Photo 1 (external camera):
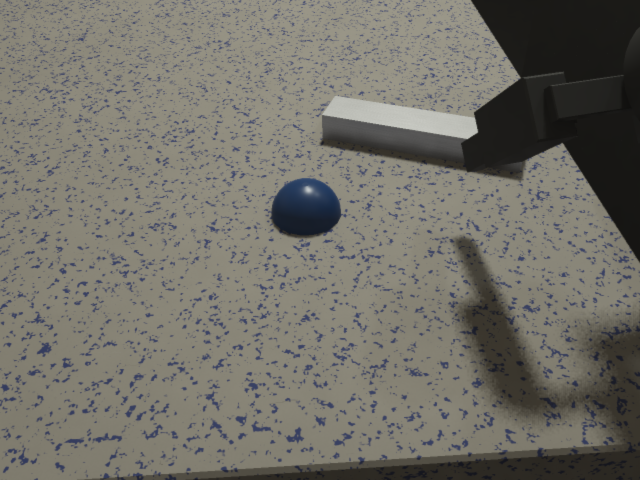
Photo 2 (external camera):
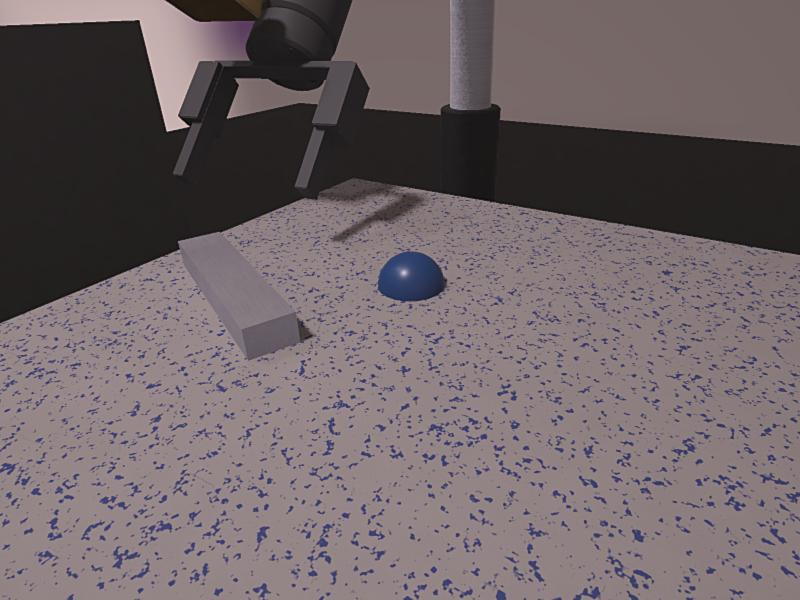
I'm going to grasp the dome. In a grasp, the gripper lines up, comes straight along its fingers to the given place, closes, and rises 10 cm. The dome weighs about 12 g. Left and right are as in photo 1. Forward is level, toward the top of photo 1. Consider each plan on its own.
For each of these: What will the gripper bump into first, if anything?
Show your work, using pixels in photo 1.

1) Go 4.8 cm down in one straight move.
Path of the gripper's tip: (558, 142) to (541, 209)
Height above the table: 4.2 cm to -0.6 cm
After 3.7 cm, a finger hits the table at (620, 194).
Answer: The table

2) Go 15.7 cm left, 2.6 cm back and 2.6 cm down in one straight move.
Path of the gripper's tip: (558, 142) to (283, 209)
Height above the table: 4.2 cm to 1.6 cm
Nothing is in the way.
Answer: Nothing

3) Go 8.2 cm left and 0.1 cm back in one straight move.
Path of the gripper's tip: (558, 142) to (415, 145)
Height above the table: 4.2 cm to 4.2 cm
Nothing is in the way.
Answer: Nothing
